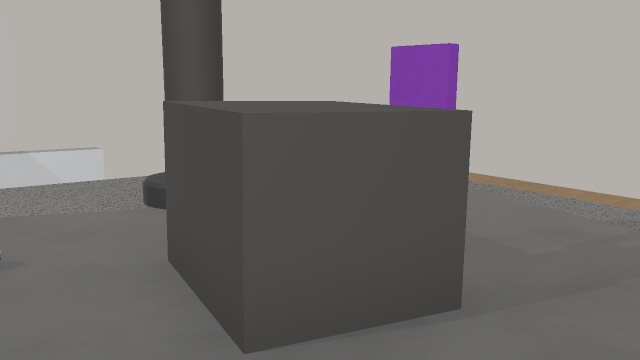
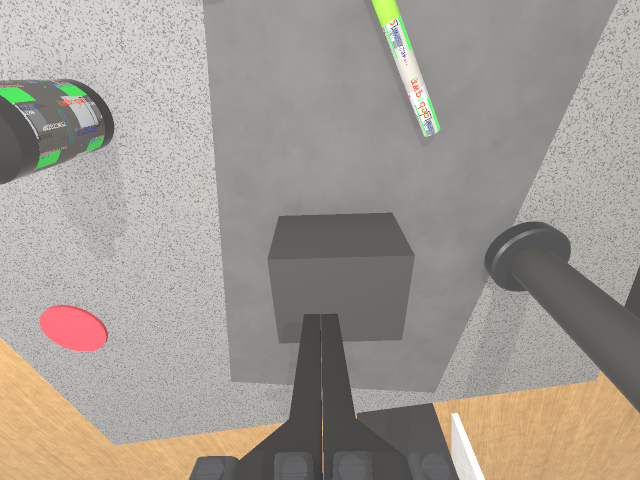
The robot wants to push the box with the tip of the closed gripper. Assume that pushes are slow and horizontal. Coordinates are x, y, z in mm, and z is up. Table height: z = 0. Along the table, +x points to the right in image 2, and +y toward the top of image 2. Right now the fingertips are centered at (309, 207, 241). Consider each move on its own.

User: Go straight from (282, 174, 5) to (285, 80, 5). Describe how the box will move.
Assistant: It slides, and turns counterclockwise by about 30° (seen from above).

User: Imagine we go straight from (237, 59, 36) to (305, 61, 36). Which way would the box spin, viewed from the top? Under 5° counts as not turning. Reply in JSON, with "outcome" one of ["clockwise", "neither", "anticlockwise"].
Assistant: {"outcome": "anticlockwise"}

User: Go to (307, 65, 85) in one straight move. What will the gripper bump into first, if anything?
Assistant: The box

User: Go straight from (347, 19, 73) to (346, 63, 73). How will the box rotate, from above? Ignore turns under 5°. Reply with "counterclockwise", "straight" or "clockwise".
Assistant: counterclockwise

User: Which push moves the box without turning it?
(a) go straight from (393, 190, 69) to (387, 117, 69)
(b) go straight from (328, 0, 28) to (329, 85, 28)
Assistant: (b)

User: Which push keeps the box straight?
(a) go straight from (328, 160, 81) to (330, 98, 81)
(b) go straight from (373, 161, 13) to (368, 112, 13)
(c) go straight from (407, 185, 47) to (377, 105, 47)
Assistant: (a)
